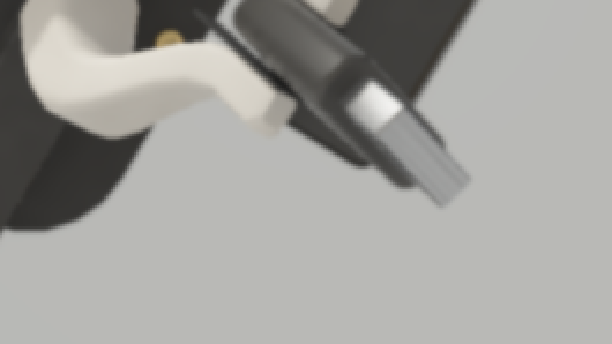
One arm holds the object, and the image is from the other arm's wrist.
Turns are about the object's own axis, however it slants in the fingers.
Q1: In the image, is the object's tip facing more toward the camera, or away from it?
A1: toward
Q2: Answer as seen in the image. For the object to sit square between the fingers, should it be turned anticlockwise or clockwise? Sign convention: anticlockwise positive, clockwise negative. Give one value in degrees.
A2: 16.8
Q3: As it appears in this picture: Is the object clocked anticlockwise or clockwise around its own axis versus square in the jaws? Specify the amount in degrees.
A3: 16.8° clockwise
